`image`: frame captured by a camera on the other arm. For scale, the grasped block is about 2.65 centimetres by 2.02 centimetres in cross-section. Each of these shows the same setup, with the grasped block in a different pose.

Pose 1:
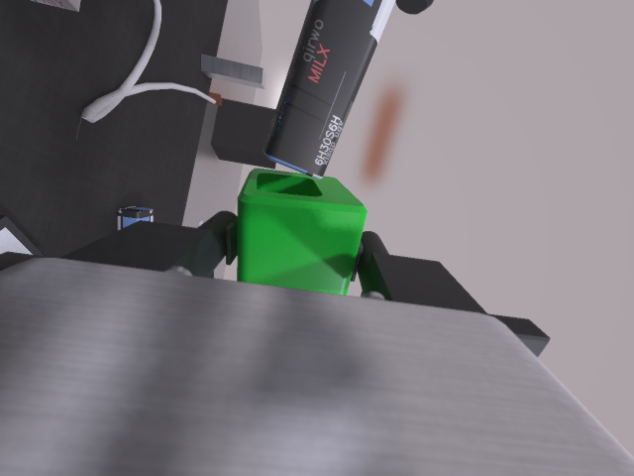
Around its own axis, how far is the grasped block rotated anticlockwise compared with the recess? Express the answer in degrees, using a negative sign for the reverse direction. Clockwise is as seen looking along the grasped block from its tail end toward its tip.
+4
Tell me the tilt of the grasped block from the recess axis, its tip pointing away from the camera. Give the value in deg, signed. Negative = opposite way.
-5
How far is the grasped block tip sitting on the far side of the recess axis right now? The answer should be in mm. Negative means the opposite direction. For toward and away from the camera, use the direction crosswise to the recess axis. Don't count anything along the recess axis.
+3.5
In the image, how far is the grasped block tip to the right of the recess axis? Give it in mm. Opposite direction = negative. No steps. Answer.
+0.1
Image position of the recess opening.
[287, 183]
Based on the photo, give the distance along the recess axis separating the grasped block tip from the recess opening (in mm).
5.9 mm

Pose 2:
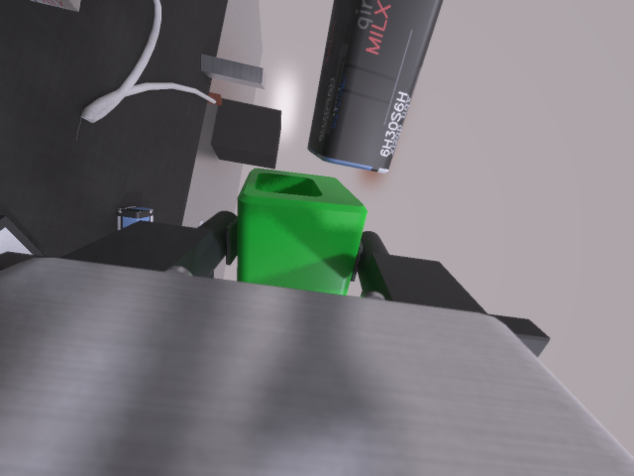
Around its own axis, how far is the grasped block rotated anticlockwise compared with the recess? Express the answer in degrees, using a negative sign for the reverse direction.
+3
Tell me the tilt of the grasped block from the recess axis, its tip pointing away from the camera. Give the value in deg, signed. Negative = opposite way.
-1
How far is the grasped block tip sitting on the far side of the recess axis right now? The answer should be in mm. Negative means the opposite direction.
-8.1
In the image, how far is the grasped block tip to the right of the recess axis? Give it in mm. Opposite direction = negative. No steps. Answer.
+17.5
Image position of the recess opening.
[287, 183]
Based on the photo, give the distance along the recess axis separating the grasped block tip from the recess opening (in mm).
11.5 mm

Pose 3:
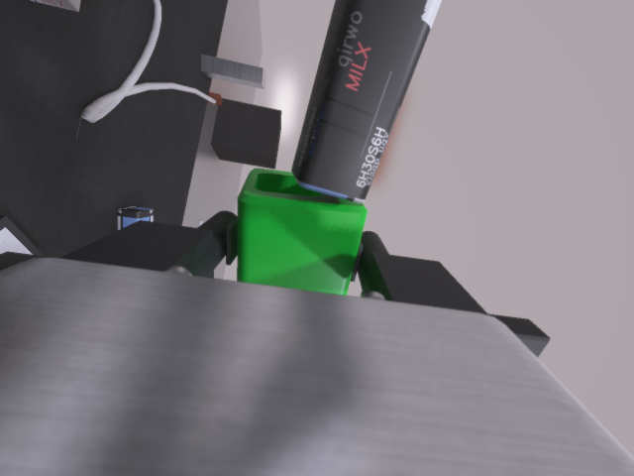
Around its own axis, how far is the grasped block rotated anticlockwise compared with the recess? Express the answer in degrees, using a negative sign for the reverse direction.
0
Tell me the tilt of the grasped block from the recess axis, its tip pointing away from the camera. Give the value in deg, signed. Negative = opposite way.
-4
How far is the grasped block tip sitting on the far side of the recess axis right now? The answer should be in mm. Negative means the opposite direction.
-11.5
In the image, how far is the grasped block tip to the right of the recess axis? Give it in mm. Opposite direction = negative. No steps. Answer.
+12.1
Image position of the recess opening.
[287, 183]
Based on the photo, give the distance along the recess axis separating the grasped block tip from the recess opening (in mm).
3.4 mm
